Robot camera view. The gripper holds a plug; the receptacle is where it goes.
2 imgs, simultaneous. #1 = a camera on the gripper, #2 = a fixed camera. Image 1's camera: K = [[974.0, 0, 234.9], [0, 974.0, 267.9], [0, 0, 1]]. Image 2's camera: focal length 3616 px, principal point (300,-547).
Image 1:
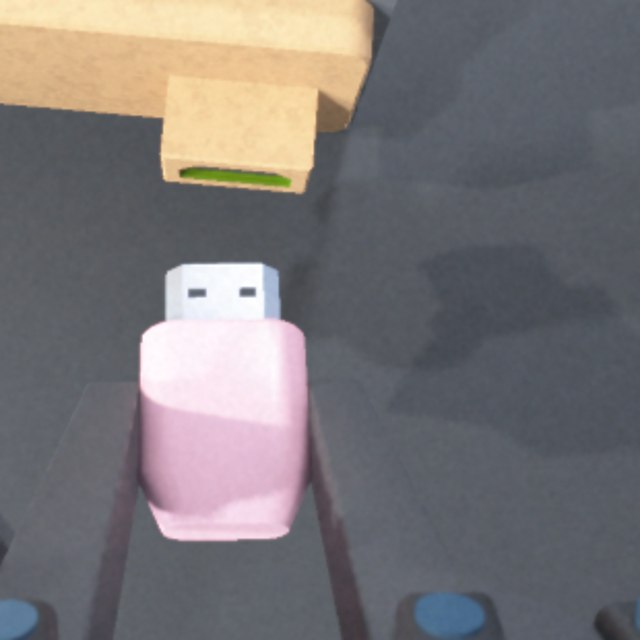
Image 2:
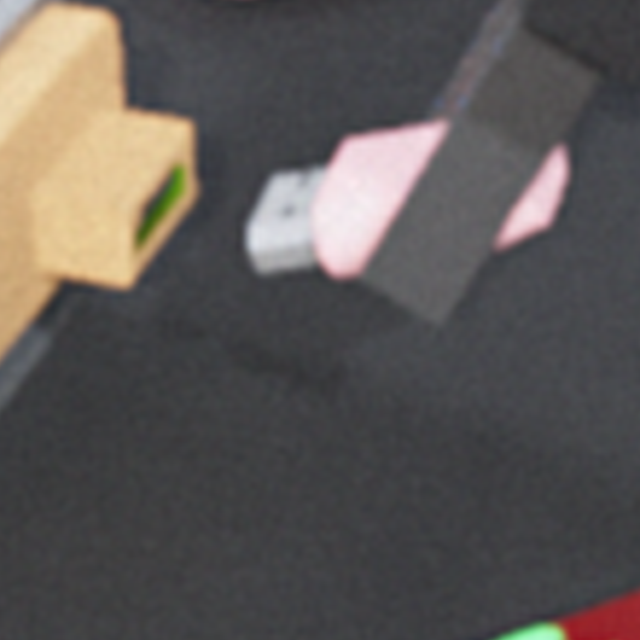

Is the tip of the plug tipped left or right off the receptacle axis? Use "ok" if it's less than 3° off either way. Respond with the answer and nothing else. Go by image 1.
left
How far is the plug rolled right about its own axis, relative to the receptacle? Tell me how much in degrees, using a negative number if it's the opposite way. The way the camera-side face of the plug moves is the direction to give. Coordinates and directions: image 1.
-2
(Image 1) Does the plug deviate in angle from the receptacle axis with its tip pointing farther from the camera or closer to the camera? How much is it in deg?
farther, 17°
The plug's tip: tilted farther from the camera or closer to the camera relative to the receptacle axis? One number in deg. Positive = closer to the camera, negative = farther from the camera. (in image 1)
-17
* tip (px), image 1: (222,271)
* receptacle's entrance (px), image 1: (235,176)
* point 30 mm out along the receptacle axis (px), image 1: (214,406)
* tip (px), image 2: (267,220)
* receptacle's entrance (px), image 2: (160,203)
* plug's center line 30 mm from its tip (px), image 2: (520,179)
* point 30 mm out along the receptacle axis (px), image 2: (413,246)
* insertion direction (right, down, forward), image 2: [-0.93, -0.09, 0.35]
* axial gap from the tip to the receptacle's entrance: 13.1 mm
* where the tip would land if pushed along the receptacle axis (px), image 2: (158,201)
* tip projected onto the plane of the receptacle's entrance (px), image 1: (231,174)
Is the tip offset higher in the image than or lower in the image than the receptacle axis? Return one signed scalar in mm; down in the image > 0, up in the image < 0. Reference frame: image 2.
-0.1
